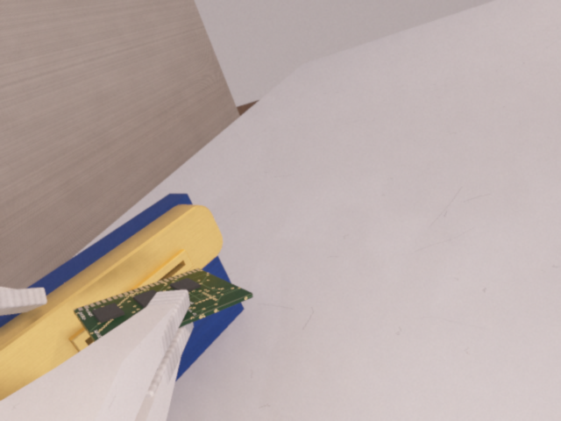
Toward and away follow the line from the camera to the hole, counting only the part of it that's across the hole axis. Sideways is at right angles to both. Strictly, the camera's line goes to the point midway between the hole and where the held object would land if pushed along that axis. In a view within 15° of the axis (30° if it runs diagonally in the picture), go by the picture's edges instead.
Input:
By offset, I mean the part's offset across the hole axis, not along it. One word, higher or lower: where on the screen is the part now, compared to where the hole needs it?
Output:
higher

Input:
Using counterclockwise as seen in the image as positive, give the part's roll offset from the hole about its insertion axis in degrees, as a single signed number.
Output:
-19

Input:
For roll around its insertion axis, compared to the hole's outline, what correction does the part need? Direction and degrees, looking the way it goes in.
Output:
Counterclockwise 19°

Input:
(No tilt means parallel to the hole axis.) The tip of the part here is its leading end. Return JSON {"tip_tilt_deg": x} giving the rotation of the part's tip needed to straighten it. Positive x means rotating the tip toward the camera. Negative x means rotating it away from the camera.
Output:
{"tip_tilt_deg": 7}

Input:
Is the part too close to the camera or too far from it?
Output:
Too close

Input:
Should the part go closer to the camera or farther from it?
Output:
Farther

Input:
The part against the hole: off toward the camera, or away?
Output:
toward the camera

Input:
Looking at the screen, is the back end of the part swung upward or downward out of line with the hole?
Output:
downward
